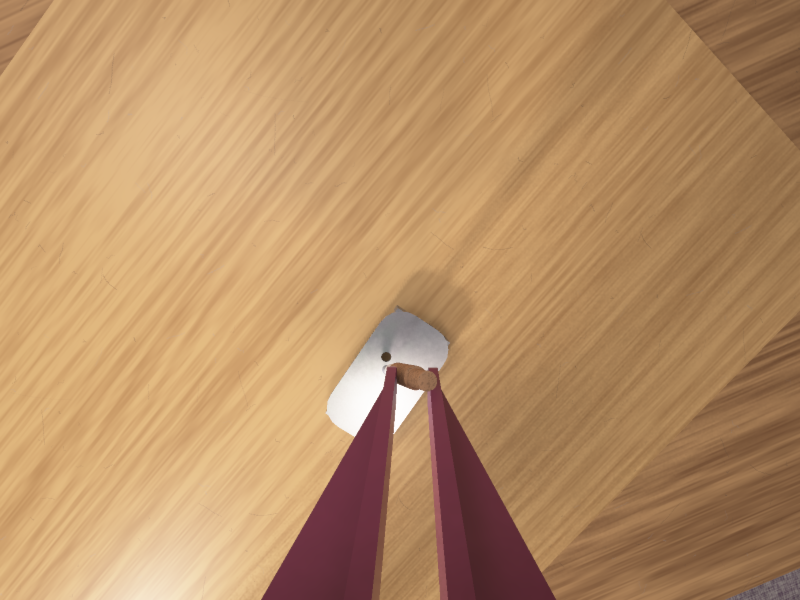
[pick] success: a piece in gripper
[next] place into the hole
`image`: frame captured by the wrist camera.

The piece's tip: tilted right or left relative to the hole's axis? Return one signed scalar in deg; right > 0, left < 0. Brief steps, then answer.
Tip at (386, 369)
50 mm back along its center line: (414, 377)
If it were straight, that would be at (388, 413)
The difference has a component of 28.2 px right
At about 2.64 px/mm, that's 28.2 / 2.64 = 10.7 mm
Its back end leans asin(10.7 / 50) = 12° that way, so its tip points left
Answer: -12
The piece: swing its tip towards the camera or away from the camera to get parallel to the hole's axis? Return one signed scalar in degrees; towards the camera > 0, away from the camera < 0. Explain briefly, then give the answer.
Tip at (386, 369)
50 mm back along its center line: (414, 377)
If it were straight, that would be at (388, 413)
The difference has a component of 31.6 px towards the camera
At about 2.51 px/mm, that's 31.6 / 2.51 = 12.6 mm
Its back end leans asin(12.6 / 50) = 15° that way, so its tip points away from the camera
Answer: 15
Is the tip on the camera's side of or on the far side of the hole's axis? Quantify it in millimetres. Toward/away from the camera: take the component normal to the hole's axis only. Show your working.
Tip at (386, 369), hole at (386, 357)
Gap along the axis ≈ 11.7 mm
Pushed straight in, it lands at (386, 362)
Its miss has a component of 5.5 px away from the camera
Scale that way ≈ 1.81 px/mm
Offset = 5.5 / 1.81 = 3.0 mm
Answer: far side, 3.0 mm
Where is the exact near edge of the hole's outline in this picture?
(386, 352)
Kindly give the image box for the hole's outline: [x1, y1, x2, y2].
[381, 352, 391, 361]
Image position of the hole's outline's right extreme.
(391, 356)
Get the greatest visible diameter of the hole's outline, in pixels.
10 px
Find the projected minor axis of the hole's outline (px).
10 px
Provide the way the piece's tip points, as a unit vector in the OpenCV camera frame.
[-0.25, 0.11, 0.96]
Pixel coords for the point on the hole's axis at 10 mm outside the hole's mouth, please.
(386, 362)
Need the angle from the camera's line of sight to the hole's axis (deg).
17°
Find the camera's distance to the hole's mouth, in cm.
20.8 cm
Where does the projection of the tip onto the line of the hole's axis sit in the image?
(386, 363)
